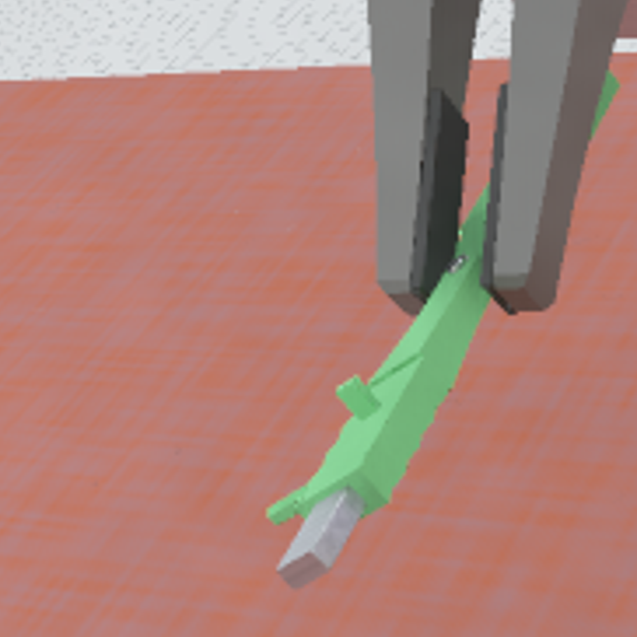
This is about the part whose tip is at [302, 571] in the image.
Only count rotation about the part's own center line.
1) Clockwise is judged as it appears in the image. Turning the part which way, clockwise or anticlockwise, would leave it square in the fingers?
clockwise
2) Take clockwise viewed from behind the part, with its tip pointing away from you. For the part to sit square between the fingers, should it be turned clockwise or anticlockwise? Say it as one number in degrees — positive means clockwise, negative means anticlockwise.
-29
